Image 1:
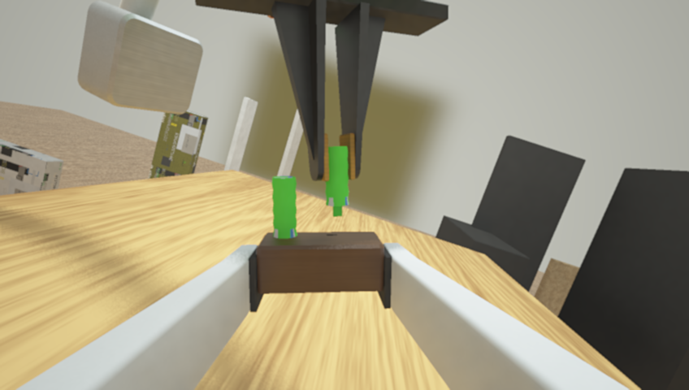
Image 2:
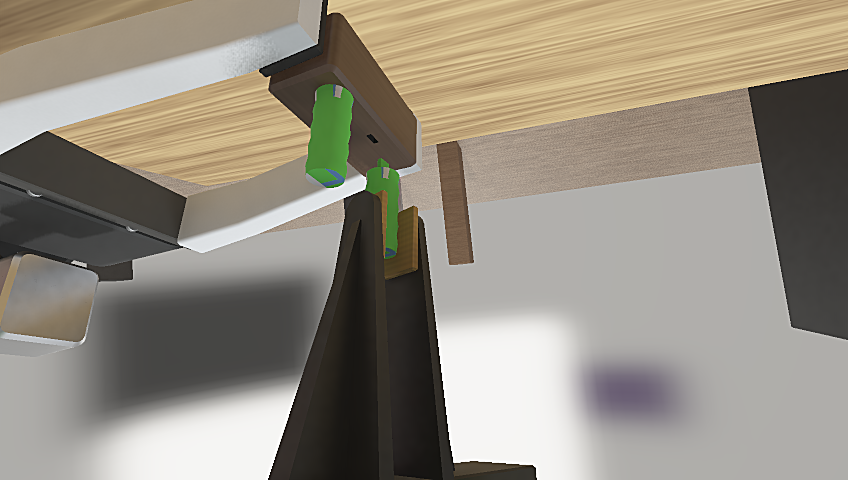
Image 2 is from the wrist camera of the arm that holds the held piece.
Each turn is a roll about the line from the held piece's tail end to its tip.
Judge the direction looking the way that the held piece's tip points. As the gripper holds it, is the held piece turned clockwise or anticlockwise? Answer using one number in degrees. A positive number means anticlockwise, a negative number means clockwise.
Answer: -11
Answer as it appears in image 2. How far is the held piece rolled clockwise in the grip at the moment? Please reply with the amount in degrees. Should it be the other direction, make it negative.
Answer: 11
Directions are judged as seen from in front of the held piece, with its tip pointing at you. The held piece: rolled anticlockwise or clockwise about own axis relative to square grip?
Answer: Anticlockwise
